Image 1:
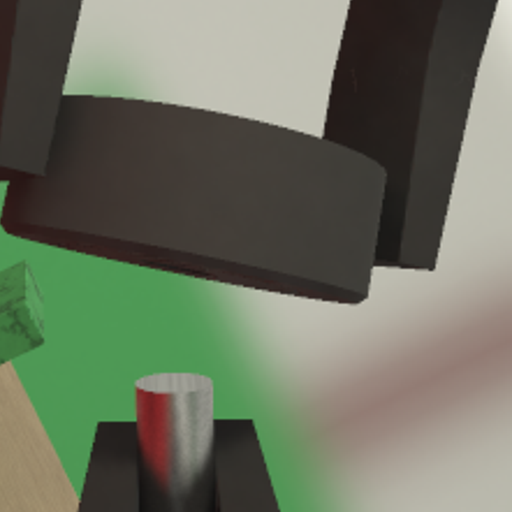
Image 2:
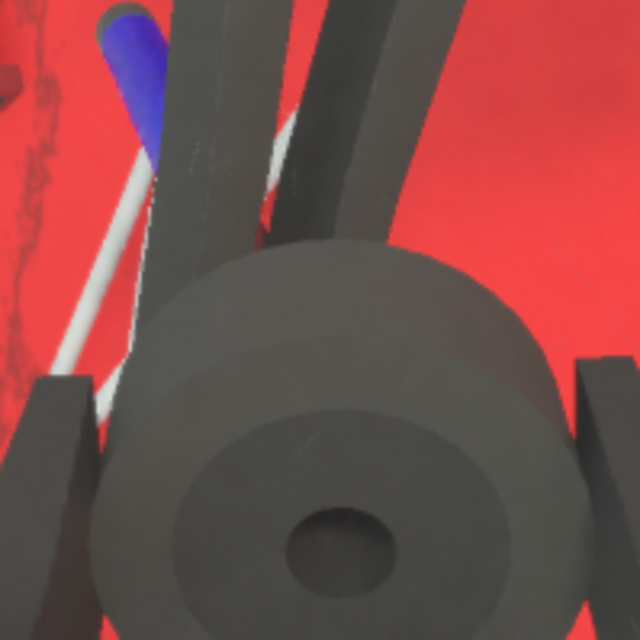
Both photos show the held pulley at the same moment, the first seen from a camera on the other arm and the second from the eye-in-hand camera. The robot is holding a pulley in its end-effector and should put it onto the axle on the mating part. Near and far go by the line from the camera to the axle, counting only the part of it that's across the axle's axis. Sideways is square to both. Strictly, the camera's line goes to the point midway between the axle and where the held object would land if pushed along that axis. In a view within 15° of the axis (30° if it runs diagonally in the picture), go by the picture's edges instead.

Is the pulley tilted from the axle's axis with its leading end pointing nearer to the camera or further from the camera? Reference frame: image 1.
nearer
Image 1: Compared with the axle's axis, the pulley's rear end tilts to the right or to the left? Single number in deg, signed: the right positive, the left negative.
13
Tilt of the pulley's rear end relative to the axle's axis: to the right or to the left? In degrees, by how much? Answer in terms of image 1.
right, 13°
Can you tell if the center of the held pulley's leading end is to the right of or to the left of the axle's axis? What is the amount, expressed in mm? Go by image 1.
right, 1 mm
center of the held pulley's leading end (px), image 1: [178, 268]
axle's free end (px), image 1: [173, 382]
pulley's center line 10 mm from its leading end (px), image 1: [196, 172]
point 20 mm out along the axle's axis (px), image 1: [167, 188]
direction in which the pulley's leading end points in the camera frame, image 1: [-0.20, 0.96, -0.19]
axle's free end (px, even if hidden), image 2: [298, 374]
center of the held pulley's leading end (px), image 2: [335, 432]
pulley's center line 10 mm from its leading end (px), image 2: [339, 523]
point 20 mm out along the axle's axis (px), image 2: [369, 515]
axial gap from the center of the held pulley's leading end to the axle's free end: 12 mm
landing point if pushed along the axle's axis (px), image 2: [296, 355]
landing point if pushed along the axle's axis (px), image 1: [182, 386]
